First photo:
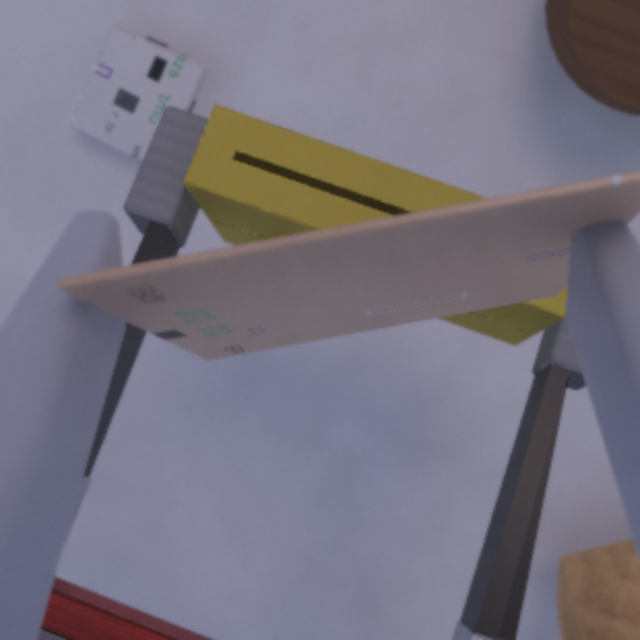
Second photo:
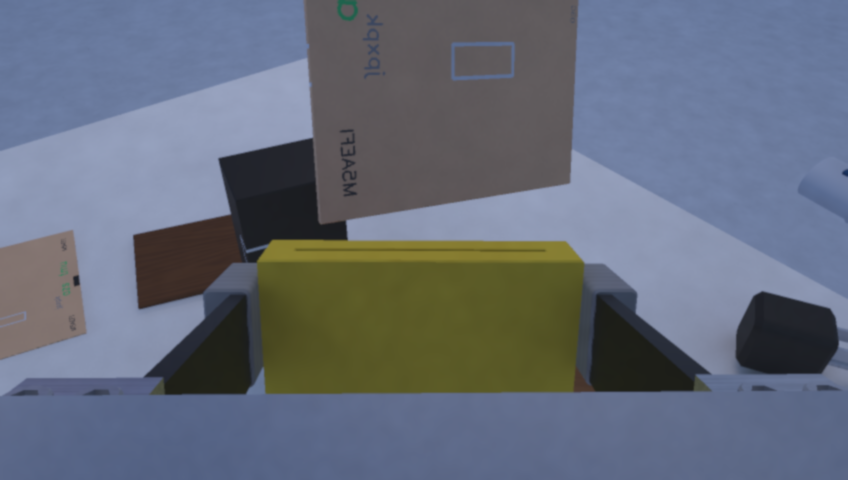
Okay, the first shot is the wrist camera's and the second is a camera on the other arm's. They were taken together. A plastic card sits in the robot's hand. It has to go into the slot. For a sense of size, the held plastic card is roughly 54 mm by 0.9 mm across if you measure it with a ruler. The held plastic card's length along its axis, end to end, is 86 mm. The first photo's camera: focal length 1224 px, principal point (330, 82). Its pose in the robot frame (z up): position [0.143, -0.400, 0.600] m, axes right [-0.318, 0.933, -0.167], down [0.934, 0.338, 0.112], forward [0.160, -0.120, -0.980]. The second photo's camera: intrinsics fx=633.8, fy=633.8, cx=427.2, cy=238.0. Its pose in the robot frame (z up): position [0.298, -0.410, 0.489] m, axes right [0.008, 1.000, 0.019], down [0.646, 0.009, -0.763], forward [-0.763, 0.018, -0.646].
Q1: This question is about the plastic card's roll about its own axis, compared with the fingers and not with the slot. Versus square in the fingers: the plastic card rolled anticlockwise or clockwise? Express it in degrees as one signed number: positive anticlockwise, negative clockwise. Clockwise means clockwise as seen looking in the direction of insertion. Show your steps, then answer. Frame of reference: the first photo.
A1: Across its tip, its midline runs from (216, 356) to (546, 294)
Square in the fingers, that would run from (214, 327) to (550, 323)
So it's rolled about 10° anticlockwise
=> 10
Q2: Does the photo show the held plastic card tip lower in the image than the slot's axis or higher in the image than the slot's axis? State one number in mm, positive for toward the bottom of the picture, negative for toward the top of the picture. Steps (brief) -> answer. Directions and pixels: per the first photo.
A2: Tip at (381, 325), slot at (384, 207)
Gap along the axis ≈ 15.5 mm
Pushed straight in, it lands at (379, 333)
Its miss has a component of 126.4 px toward the bottom of the picture
Scale that way ≈ 6.0 px/mm
Offset = 126.4 / 6.0 = 21.1 mm
=> 21.1
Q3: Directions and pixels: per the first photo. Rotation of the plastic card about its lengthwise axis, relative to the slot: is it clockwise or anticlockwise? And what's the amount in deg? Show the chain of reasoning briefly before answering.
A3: Across its tip, its midline runs from (216, 356) to (546, 294)
Matched to the slot, that would run from (225, 269) to (543, 383)
So it's rolled about 30° anticlockwise
=> 30 degrees anticlockwise
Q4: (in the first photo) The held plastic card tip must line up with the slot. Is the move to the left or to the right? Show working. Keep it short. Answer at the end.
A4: Tip at (381, 325), slot at (384, 207)
Gap along the axis ≈ 15.5 mm
Pushed straight in, it lands at (379, 333)
Its miss has a component of 6.5 px to the left
Scale that way ≈ 5.98 px/mm
Offset = 6.5 / 5.98 = 1.1 mm
=> right
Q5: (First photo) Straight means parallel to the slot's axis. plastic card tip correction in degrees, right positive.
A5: -2
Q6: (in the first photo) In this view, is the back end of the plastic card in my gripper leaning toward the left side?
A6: Yes
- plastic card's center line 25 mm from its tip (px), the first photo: (378, 306)
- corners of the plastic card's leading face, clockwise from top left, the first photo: (215, 353), (545, 292), (546, 297), (216, 359)
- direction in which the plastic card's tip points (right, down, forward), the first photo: [0.05, 0.29, 0.96]
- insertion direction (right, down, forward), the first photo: [0.02, 0.28, 0.96]
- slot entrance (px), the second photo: (421, 249)
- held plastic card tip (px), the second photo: (459, 201)
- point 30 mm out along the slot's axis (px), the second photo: (423, 110)
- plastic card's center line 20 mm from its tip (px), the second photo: (458, 88)
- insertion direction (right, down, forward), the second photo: [-0.01, 0.96, 0.28]
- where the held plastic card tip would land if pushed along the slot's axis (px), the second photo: (456, 281)
